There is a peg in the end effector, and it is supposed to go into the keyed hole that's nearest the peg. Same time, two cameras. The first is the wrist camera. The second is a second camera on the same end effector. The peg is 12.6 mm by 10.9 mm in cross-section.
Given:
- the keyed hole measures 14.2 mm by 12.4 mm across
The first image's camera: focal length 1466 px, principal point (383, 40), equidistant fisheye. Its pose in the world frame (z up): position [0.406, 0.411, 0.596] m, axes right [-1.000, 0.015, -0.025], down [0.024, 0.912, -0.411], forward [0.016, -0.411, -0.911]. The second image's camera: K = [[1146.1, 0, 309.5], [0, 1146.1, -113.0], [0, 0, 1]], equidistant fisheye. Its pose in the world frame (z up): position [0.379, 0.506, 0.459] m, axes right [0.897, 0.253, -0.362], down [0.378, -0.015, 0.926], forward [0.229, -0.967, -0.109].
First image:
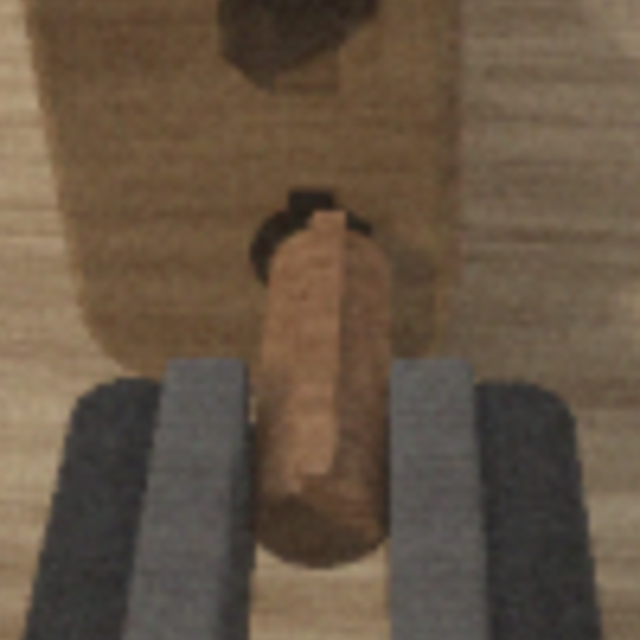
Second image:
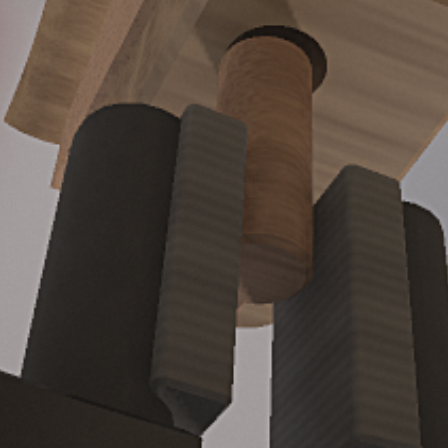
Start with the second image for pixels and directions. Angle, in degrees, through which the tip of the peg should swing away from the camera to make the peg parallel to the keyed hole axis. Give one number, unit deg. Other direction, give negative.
0.2
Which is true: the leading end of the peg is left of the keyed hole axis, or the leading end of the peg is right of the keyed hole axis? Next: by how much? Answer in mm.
left, 1 mm
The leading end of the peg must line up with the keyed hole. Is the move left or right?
right
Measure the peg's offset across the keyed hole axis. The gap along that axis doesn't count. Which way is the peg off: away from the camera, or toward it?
toward
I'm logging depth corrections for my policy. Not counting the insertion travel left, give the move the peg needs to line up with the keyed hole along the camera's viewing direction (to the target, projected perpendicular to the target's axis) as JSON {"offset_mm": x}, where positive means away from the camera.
{"offset_mm": 1}
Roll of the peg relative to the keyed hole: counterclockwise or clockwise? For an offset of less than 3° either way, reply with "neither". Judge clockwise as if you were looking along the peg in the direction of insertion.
neither
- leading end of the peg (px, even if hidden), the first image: (330, 268)
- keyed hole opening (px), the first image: (316, 256)
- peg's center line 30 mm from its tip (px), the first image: (317, 517)
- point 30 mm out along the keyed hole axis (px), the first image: (302, 501)
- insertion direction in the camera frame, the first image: [0.00, -0.51, 0.86]
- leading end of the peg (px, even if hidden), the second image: (265, 68)
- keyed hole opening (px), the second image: (275, 66)
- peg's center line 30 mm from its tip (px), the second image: (257, 264)
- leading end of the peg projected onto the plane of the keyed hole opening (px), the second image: (266, 60)
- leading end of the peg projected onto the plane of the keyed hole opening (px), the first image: (330, 258)
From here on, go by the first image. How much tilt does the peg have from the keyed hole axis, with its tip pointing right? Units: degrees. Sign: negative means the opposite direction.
0.2
